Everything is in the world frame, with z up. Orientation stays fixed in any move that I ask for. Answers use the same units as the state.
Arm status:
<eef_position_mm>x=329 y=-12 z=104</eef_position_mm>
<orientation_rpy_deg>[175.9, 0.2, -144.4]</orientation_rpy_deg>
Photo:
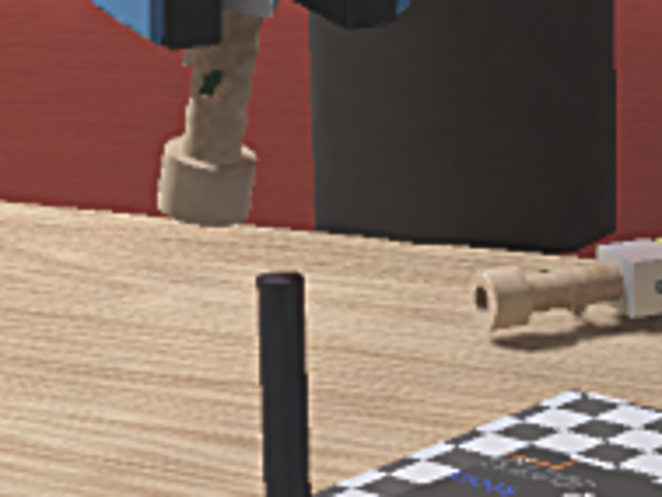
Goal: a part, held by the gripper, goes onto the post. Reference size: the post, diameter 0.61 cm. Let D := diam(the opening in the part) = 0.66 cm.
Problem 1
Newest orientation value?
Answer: [175.9, 0.2, -144.4]
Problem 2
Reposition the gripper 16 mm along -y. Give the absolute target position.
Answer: x=329 y=-28 z=104
